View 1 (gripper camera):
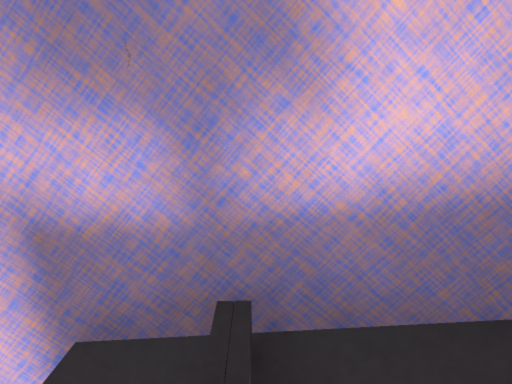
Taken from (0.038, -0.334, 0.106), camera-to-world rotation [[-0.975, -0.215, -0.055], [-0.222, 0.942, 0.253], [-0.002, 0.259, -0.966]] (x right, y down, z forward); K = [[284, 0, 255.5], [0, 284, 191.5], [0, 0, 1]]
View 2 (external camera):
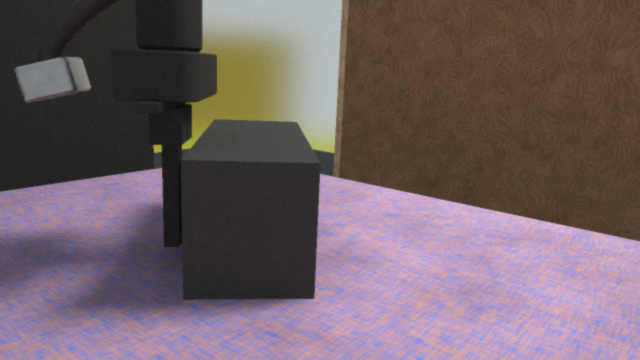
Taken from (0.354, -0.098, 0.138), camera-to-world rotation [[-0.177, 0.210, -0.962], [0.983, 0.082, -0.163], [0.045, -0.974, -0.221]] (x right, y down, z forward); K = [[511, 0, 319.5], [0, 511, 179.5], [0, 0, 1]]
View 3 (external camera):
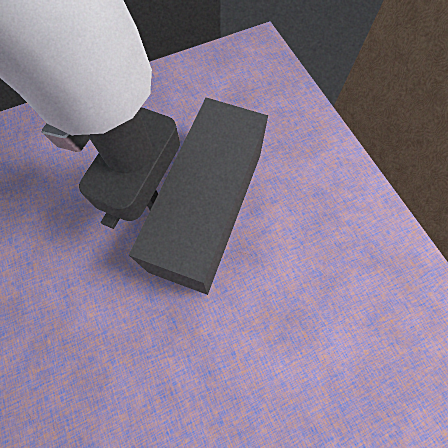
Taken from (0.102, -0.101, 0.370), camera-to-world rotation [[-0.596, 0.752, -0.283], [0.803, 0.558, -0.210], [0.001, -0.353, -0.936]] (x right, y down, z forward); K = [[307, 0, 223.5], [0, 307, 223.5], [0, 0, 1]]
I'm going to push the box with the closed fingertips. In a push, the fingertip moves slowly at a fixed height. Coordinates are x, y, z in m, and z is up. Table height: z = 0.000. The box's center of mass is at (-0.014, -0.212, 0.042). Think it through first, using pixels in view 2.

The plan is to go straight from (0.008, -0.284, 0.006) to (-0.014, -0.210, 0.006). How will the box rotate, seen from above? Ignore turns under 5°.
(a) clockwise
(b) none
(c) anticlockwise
Center of mass: (253, 189)
Path: (154, 232) to (255, 233)
The line of the push goes through the center of mass.
That leaves almost no lever to turn it.
Answer: b
